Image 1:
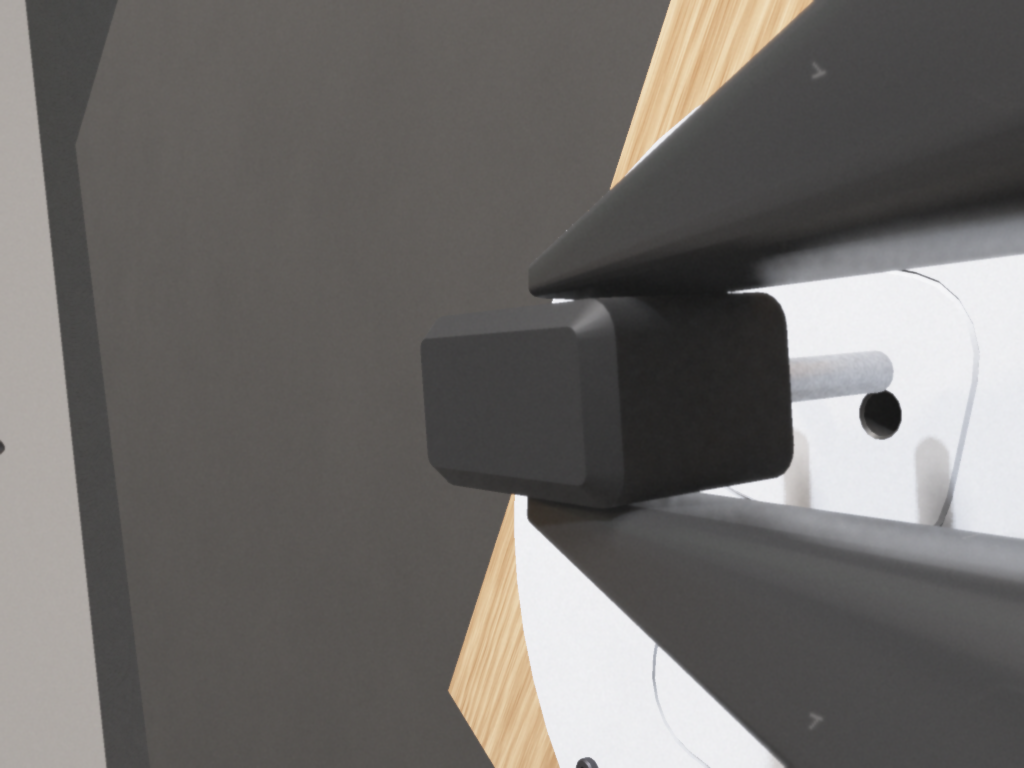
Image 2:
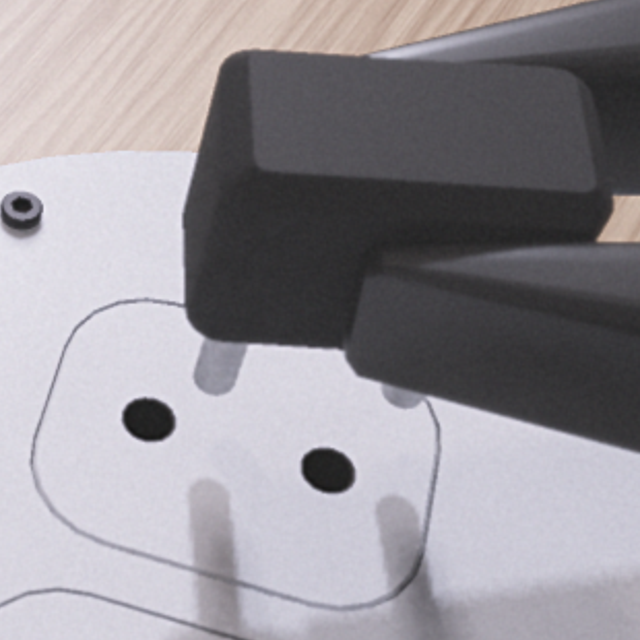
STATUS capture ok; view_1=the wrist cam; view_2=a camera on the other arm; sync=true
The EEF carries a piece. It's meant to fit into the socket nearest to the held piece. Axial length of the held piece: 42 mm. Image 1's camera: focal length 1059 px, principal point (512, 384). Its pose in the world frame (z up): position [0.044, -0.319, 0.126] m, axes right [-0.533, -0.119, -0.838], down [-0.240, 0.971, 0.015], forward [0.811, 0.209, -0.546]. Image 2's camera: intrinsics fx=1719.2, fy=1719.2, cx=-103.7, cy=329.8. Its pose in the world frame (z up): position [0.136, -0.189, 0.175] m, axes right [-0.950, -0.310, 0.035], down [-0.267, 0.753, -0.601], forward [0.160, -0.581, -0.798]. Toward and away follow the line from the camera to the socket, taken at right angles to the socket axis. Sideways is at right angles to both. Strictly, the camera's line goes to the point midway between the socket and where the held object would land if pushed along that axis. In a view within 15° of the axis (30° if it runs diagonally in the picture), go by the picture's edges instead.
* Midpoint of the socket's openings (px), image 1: (815, 393)
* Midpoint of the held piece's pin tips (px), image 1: (808, 372)
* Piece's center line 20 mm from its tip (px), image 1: (673, 386)
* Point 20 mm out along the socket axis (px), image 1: (692, 397)
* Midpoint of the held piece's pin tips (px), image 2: (307, 386)
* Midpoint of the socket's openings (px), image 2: (237, 444)
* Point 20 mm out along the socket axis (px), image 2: (278, 329)
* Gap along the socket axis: 7.6 mm
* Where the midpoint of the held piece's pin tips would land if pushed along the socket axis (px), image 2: (290, 428)
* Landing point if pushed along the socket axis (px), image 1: (854, 371)
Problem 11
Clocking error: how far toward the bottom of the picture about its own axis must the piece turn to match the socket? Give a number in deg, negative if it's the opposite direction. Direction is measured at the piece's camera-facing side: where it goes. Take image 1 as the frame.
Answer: 14.1
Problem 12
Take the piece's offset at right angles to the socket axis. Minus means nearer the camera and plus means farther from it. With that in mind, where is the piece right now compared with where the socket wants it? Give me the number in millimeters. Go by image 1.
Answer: -5.7 mm
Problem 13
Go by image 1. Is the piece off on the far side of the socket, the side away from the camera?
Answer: No
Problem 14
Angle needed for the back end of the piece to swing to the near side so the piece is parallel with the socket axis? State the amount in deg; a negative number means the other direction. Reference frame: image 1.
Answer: 0.7
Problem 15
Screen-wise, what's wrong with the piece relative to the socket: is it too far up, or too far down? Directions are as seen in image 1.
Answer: It's too far up on the screen.
